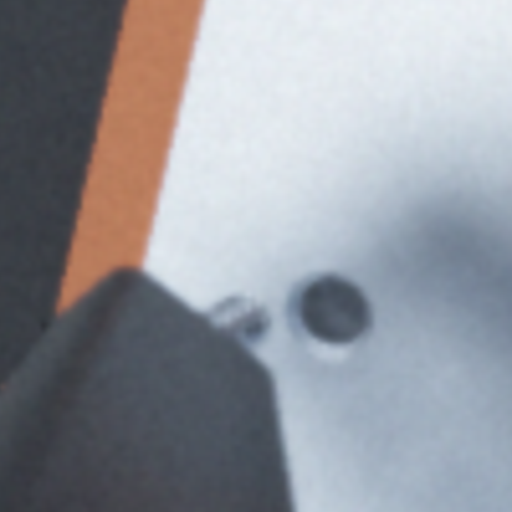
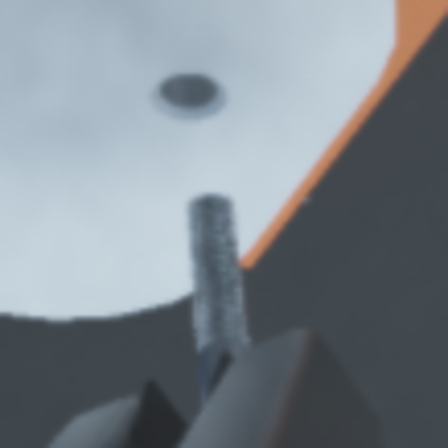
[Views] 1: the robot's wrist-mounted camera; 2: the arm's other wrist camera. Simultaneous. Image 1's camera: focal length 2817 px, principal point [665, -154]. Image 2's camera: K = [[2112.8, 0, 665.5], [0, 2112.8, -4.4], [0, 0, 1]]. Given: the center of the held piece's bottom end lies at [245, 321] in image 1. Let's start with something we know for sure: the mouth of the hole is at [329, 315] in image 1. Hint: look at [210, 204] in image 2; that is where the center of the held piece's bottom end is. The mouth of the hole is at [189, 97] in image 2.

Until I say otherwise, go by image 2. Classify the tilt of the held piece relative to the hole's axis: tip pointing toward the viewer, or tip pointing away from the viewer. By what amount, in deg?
4° toward

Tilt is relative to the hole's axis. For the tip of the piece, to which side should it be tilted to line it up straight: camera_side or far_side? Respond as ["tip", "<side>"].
["tip", "far_side"]

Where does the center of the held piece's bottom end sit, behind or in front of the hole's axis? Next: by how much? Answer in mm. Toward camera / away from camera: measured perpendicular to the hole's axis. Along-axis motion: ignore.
2.8 mm behind

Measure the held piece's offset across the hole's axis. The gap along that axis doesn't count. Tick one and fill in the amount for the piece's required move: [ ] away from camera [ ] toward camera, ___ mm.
Toward camera, 2.8 mm

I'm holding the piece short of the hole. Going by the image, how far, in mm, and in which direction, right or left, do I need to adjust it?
1.9 mm, left

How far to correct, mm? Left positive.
1.9 mm

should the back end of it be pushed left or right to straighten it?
left

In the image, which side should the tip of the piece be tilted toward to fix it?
Right
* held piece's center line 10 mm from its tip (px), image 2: [219, 310]
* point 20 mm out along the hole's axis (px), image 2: [183, 296]
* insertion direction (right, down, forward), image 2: [-0.12, -0.74, 0.66]
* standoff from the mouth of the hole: 9.0 mm
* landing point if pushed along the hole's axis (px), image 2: [211, 118]
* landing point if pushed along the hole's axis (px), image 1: [297, 276]
